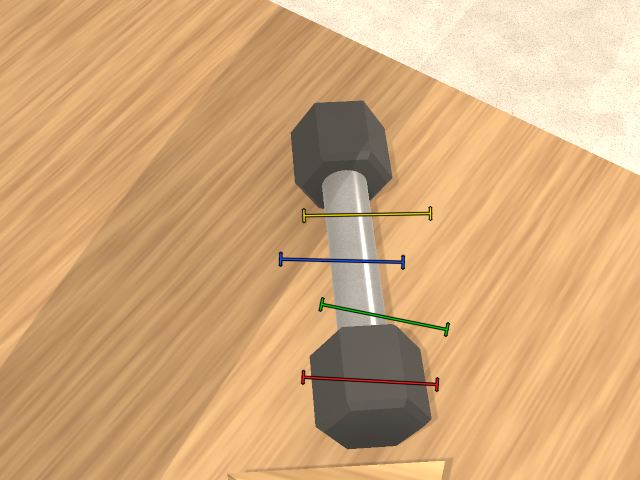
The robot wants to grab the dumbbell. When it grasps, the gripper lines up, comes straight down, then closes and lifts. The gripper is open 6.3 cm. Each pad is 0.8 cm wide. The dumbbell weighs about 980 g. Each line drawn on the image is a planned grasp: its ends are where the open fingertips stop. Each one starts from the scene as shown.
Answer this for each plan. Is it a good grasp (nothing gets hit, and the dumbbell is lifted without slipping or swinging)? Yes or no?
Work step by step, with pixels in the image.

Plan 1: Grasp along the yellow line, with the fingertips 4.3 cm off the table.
Open fingertips: (303, 215) and (430, 213)
Way in: clear.
Between the pads: nothing. They close 0.8 cm short of it.
Answer: No

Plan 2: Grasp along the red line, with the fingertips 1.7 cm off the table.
Open fingertips: (303, 377) and (437, 384)
Way in: clear.
The fingers overlap it by 2.9 cm from their tips.
Width at the pads: 5.3 cm
Once gripped, the pads press on it about 10° from head-on.
Weight: about 980 g
Center of mass: (353, 261), 6.5 cm horizontally from the middle of where it's gripped
That's more twist than the pads can resist.
Answer: No

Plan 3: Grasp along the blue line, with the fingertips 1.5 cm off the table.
Open fingertips: (280, 259) and (403, 262)
Way in: clear.
The fingers overlap it by 2.0 cm from their tips.
Width at the pads: 2.4 cm
Once gripped, the pads press on it about 5° from head-on.
Weight: about 980 g
Center of mass: (353, 261), 0.6 cm horizontally from the middle of where it's gripped
The pads can hold that.
Answer: Yes
